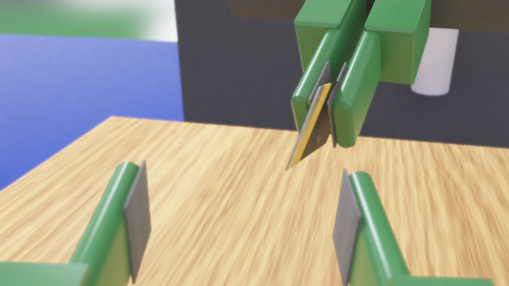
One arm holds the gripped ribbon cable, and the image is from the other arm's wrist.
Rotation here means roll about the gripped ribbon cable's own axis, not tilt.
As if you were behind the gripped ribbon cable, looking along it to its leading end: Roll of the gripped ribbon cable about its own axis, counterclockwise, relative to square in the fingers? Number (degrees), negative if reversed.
+17

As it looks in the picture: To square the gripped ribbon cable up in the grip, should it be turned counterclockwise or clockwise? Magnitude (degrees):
counterclockwise, 17°

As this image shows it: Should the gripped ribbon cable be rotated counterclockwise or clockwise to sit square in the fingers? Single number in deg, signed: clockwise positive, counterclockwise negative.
-17

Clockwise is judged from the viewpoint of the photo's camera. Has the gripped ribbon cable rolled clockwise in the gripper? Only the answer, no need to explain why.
yes
